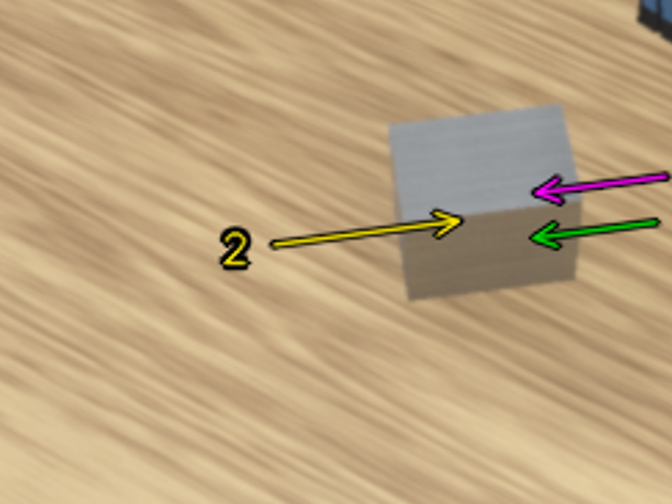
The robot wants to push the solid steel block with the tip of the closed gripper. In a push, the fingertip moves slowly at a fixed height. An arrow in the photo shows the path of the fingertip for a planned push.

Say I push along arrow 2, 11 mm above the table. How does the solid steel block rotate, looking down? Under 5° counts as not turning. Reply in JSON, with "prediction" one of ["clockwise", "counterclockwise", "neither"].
{"prediction": "neither"}
